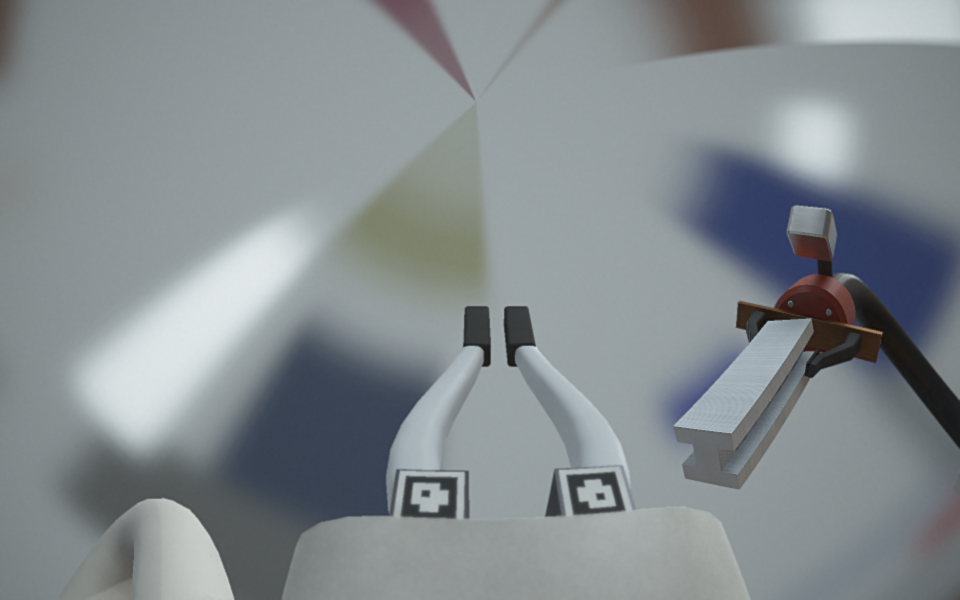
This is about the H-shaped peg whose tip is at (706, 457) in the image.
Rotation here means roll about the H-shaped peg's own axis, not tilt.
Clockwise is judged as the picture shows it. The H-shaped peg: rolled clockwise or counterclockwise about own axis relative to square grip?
Counterclockwise
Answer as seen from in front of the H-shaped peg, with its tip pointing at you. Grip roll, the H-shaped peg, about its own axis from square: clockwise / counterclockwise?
Counterclockwise
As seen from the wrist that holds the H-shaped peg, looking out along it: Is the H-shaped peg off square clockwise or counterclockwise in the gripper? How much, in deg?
Clockwise, 16°
